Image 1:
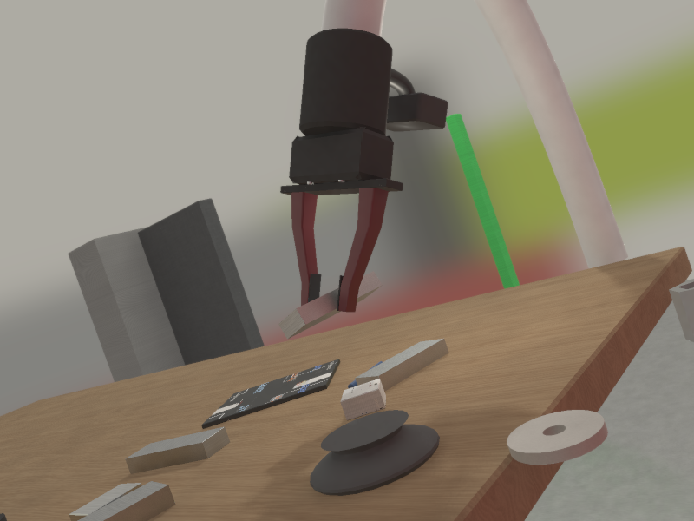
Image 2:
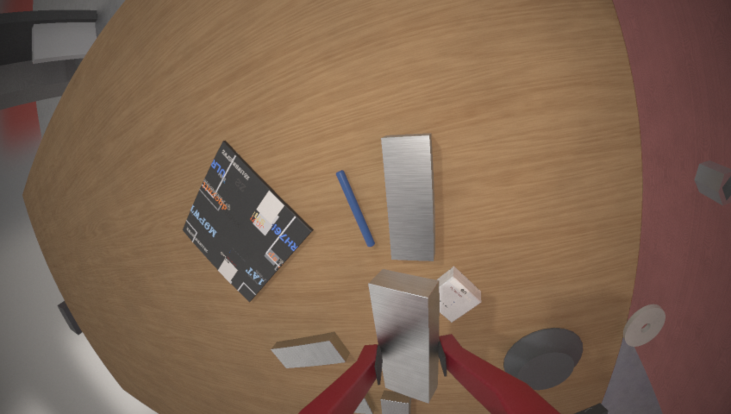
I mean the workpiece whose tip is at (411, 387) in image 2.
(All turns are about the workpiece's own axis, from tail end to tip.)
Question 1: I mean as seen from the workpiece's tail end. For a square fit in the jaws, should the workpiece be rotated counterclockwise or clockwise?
counterclockwise

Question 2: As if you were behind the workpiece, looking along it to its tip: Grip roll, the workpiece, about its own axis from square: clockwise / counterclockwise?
clockwise

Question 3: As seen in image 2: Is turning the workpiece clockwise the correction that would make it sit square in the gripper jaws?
no
